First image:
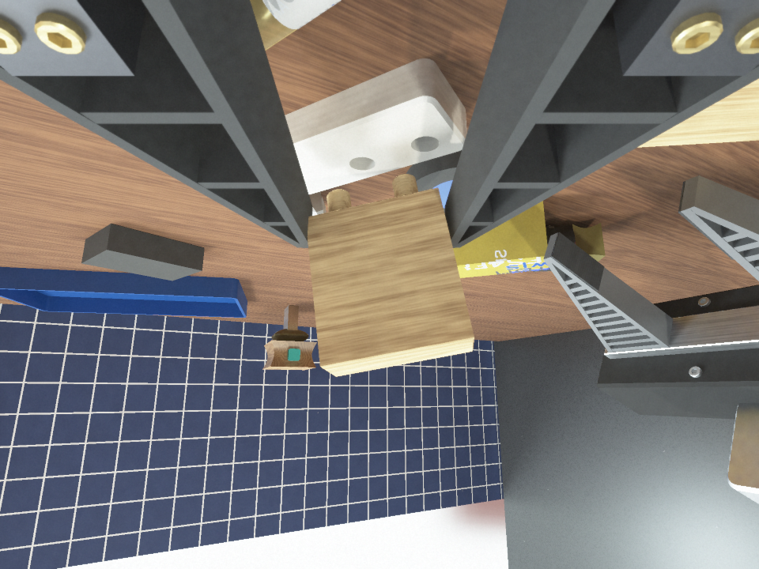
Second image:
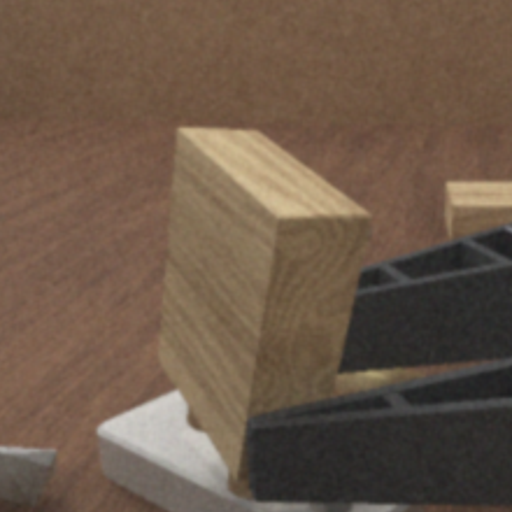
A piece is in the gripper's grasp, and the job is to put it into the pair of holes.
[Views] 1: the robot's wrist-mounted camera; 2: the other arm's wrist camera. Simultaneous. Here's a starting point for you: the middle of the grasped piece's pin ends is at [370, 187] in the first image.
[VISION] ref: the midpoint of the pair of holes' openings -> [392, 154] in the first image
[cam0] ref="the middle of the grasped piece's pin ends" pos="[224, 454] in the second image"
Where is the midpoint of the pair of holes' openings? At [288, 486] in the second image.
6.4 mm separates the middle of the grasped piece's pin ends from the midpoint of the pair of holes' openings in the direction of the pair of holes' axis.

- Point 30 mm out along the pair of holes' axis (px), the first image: [393, 237]
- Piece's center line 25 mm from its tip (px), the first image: [380, 247]
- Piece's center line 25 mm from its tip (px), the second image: [238, 357]
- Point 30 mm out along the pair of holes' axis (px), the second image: [284, 362]
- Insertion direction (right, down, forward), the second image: [0.02, 0.89, 0.47]
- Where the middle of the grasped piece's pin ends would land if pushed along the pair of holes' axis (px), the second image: [226, 478]
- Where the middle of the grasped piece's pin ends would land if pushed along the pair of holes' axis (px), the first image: [370, 171]

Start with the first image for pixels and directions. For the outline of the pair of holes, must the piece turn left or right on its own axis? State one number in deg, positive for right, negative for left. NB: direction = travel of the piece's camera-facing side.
-22

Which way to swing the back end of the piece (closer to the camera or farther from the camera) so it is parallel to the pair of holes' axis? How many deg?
9° farther

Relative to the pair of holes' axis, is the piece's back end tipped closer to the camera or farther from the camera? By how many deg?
9° closer

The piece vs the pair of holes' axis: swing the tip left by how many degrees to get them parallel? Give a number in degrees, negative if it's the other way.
-9

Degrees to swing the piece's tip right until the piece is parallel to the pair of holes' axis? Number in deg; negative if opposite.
9

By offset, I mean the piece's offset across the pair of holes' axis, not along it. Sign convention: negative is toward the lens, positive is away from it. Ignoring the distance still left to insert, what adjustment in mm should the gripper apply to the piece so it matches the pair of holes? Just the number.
-12.2

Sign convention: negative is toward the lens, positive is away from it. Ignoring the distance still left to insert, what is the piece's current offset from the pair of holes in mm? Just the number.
12.2

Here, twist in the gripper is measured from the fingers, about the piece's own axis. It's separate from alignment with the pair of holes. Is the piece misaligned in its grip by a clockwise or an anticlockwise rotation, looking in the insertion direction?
Anticlockwise

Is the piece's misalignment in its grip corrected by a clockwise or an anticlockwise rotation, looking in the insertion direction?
Clockwise

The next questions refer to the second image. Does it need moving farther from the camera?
No.

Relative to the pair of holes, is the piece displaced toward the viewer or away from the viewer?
Away from the viewer

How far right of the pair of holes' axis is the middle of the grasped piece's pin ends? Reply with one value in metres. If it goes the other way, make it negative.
-0.0138

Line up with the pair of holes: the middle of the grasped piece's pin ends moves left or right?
Right
